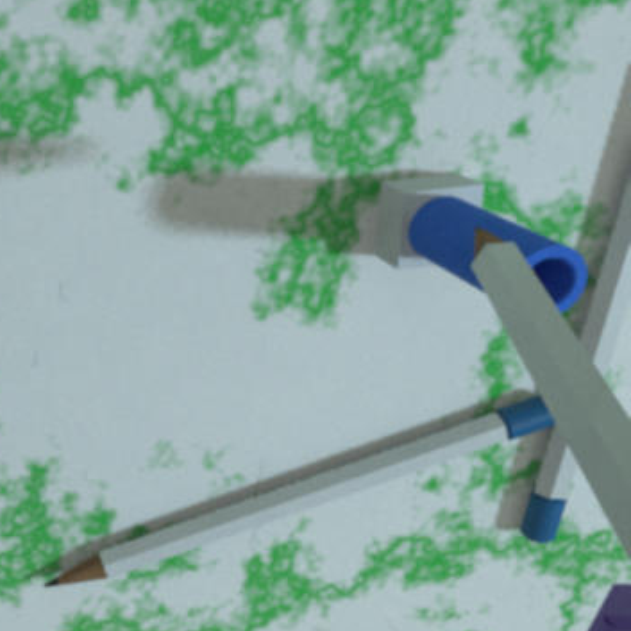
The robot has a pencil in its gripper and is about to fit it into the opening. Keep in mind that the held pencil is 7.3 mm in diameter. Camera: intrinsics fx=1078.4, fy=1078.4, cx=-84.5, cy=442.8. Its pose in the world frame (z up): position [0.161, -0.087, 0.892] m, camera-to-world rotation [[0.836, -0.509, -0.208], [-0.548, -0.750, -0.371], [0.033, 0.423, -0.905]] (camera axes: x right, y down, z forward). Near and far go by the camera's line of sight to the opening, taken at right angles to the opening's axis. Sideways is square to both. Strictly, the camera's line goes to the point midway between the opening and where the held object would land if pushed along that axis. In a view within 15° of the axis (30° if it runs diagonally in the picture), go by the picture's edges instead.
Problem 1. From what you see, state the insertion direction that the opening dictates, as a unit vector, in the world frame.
[0.00, 0.00, -1.00]
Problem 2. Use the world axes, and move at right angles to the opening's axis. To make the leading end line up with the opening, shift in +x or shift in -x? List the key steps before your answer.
Move down in the image ≈ 2.5 mm, along [-0.85, -0.53, 0.00]
Move away from the camera ≈ 17.2 mm, along [0.53, -0.85, 0.00]
x: 2.5 × -0.85 + 17.2 × 0.53 = 7.0 mm
Answer: +x
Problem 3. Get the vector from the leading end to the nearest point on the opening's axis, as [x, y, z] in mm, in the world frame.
[7.0, -15.9, 0.0]
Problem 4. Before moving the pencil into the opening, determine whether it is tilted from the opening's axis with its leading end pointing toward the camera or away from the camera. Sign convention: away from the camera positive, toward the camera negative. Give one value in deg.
+11
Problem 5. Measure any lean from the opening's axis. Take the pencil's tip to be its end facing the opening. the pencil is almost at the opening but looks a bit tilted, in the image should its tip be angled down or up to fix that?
its tip should be angled down.
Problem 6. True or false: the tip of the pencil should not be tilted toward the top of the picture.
True
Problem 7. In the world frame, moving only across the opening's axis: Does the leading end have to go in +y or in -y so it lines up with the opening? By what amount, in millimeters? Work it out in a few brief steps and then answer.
Move down in the image ≈ 2.5 mm, along [-0.85, -0.53, 0.00]
Move away from the camera ≈ 17.2 mm, along [0.53, -0.85, 0.00]
y: 2.5 × -0.53 + 17.2 × -0.85 = -15.9 mm
Answer: -y, 15.9 mm
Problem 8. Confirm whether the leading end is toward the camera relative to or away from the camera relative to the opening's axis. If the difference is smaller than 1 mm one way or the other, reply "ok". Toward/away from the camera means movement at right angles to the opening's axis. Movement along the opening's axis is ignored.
Toward
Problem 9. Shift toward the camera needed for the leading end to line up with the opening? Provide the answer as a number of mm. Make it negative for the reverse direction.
-17.2
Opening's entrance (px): [548, 283]
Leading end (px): [477, 228]
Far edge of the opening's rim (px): [568, 293]
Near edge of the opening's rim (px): [528, 273]
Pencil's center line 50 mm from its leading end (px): [565, 376]
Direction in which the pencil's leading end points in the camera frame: [0.22, -0.52, 0.83]
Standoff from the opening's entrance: 1.3 mm
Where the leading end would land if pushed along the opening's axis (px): [472, 226]
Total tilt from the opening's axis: 16°
